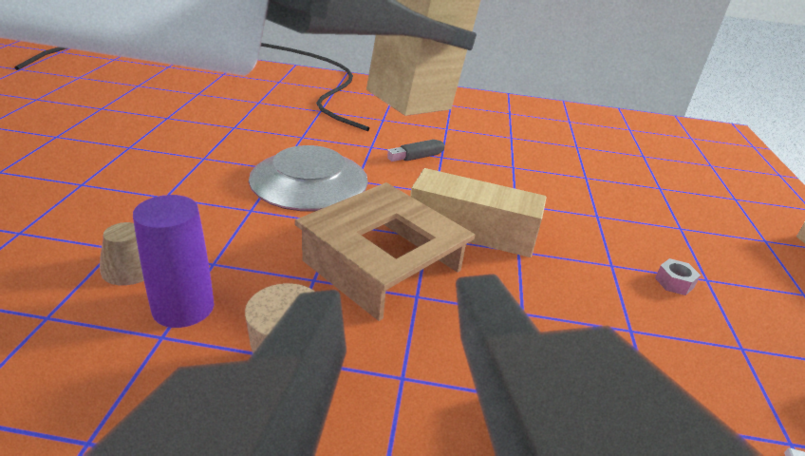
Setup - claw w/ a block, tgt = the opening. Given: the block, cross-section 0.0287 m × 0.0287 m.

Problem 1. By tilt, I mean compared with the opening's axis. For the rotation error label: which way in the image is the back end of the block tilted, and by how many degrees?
Right, 7°
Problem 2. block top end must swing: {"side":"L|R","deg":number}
{"side":"L","deg":7}
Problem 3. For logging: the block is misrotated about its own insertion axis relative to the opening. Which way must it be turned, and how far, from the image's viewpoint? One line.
counterclockwise 5 degrees
